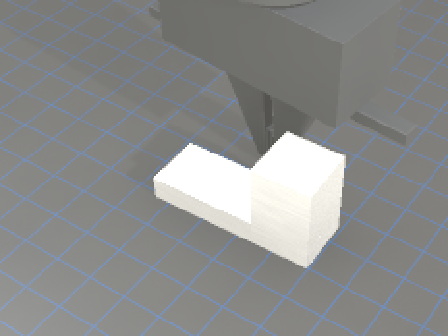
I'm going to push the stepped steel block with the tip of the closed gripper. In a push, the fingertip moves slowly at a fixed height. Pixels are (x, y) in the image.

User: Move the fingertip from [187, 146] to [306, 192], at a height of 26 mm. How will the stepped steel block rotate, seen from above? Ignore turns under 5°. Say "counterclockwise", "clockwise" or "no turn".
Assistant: no turn
